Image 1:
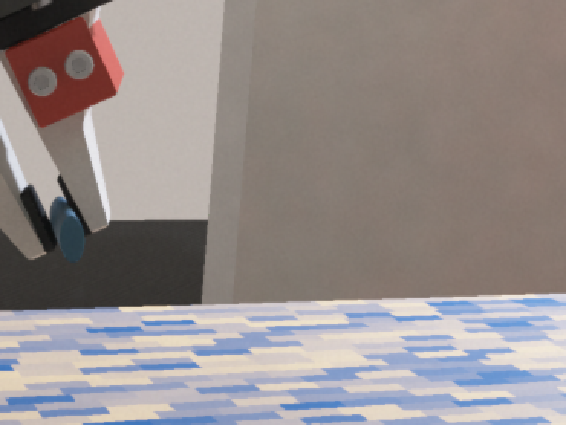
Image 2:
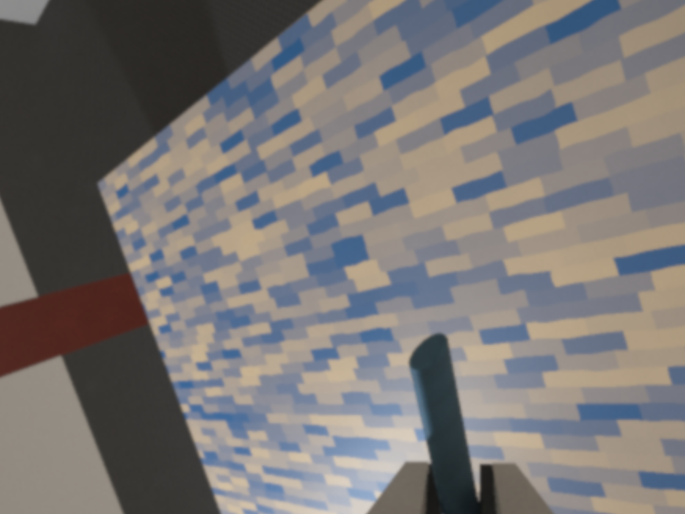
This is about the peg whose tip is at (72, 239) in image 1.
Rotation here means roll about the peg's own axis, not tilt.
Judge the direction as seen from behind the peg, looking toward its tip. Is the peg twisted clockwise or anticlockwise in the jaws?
Anticlockwise
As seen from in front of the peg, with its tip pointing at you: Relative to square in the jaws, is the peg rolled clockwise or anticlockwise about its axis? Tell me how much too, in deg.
Clockwise, 21.4 degrees
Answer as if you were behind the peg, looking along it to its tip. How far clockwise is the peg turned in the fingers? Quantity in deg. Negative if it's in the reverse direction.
-21.4
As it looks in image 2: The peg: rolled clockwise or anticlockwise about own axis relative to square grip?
Clockwise
